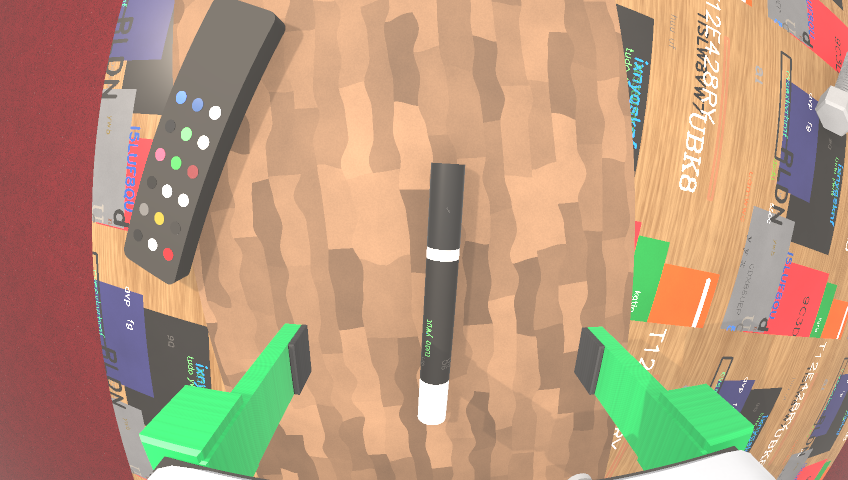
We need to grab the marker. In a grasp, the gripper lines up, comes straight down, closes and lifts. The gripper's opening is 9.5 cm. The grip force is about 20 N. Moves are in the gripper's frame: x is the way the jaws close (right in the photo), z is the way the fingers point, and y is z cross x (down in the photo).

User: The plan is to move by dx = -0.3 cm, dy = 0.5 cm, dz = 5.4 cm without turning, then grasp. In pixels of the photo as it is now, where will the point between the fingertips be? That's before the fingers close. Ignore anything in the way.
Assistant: [432, 310]

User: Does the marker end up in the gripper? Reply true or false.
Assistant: false

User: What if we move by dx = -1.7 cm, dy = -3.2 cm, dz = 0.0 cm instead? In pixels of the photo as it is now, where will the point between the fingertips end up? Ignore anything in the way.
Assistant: [395, 261]

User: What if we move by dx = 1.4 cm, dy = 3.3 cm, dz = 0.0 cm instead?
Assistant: [479, 428]

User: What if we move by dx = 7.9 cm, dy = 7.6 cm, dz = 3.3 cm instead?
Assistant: [584, 444]

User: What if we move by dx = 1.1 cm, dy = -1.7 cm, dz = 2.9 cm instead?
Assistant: [471, 281]

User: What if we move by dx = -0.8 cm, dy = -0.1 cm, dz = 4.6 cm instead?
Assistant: [422, 304]
